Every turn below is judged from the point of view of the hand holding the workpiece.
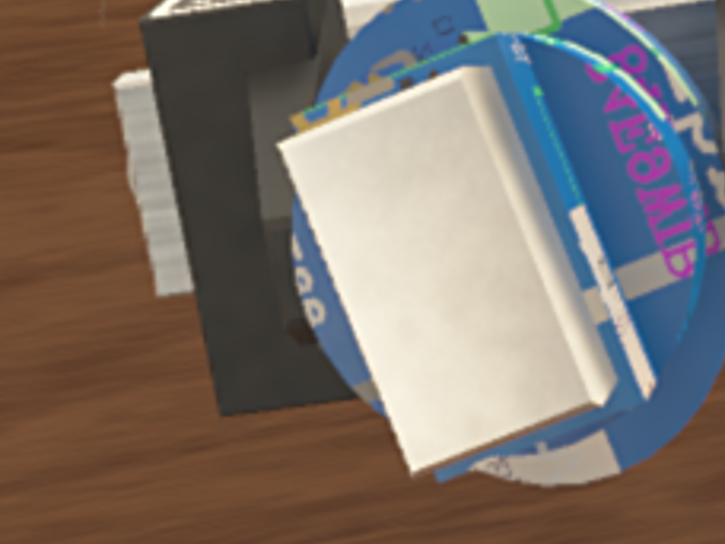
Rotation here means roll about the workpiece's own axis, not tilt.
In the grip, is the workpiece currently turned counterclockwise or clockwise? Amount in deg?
14 degrees clockwise

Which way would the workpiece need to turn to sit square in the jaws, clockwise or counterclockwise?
counterclockwise
